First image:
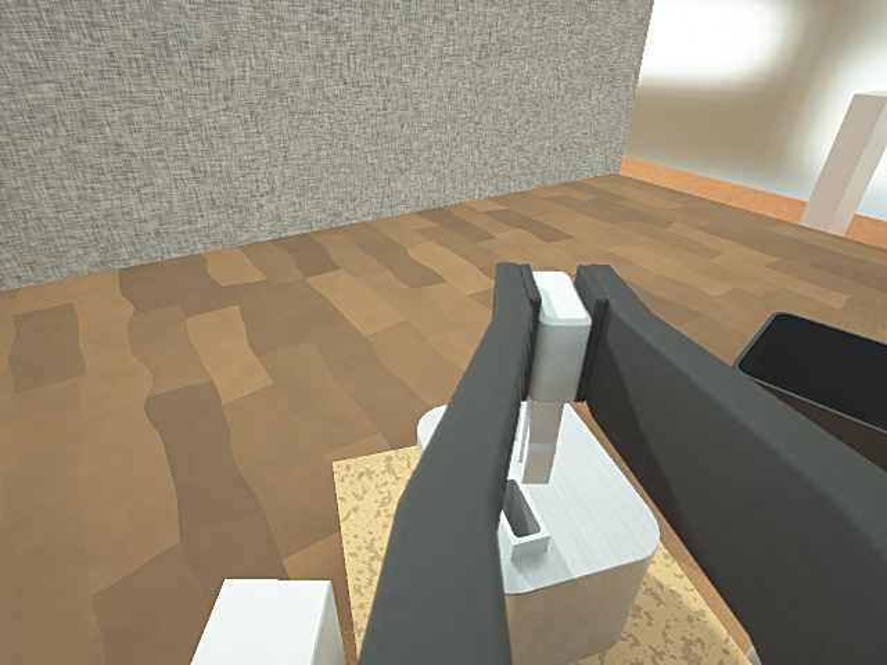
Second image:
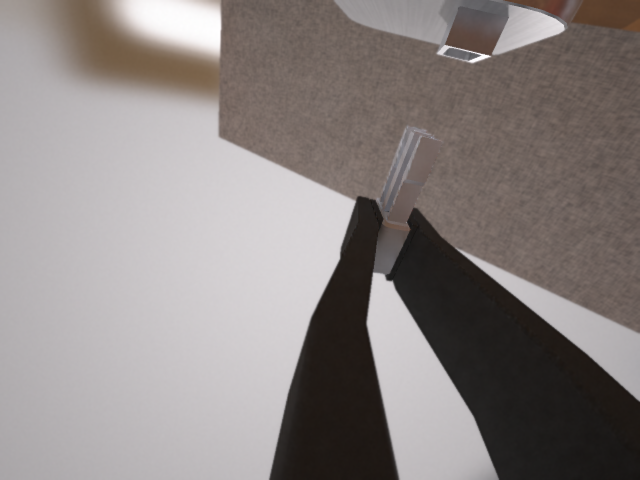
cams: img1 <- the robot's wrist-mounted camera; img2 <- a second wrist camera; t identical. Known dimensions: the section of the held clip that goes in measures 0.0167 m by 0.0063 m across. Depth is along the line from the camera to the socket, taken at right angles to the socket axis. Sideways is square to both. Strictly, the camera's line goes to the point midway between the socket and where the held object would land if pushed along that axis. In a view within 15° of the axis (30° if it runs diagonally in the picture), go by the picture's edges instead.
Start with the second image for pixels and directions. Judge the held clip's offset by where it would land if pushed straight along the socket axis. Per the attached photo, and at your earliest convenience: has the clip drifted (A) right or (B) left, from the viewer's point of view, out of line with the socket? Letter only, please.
B
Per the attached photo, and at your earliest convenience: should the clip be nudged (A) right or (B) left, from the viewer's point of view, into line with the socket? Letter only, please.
A
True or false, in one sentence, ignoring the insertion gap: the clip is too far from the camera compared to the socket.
False, it is not too far from the camera.
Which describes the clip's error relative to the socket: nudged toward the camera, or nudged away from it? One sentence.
It's nudged toward the camera.
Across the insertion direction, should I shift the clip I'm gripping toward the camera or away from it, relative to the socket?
I should shift it away from the camera.
